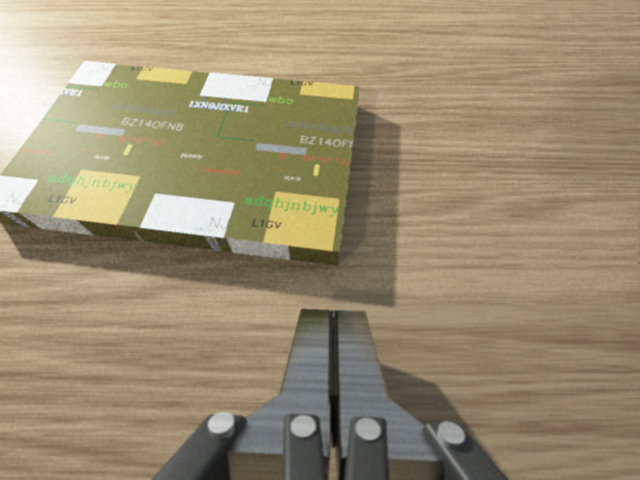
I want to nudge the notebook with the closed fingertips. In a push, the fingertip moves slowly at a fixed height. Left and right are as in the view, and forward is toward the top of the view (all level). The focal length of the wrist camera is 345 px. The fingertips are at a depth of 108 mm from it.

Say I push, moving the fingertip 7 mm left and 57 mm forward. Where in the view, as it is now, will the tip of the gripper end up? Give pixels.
(311, 185)

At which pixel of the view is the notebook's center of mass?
(194, 149)

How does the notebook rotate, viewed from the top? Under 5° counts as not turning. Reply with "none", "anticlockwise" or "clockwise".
anticlockwise

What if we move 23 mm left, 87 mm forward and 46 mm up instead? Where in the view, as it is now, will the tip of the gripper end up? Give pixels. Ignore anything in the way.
(259, 20)
